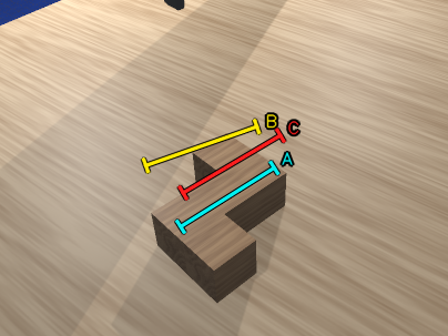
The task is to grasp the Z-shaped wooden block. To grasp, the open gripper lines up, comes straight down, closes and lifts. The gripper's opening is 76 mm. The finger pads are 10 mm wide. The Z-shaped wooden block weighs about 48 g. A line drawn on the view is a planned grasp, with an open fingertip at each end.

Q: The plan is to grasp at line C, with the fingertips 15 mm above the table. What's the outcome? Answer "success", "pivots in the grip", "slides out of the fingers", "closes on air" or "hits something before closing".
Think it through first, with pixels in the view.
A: Open fingertips: (183, 192) and (280, 135)
Way in: clear.
The fingers overlap it by 10 mm from their tips.
Width at the pads: 26 mm
Once gripped, the pads press on it head-on.
Weight: about 48 g
Center of mass: (222, 209), 32 mm horizontally from the middle of where it's gripped
The pads can hold that.
Answer: success
